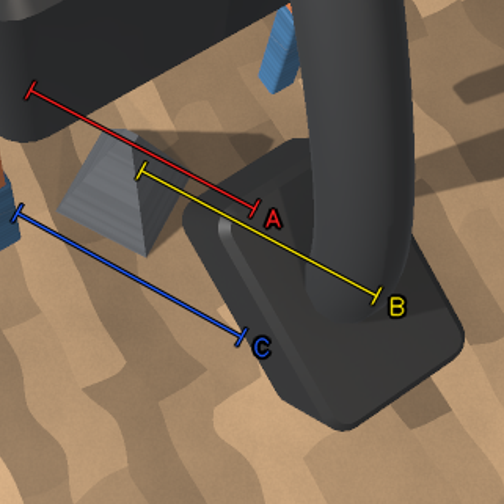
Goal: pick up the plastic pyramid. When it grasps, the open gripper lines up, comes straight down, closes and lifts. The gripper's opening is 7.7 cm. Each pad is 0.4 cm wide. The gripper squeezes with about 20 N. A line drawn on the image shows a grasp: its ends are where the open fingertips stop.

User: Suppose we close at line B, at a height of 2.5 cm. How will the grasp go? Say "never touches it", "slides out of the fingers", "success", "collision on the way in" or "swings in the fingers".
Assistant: collision on the way in
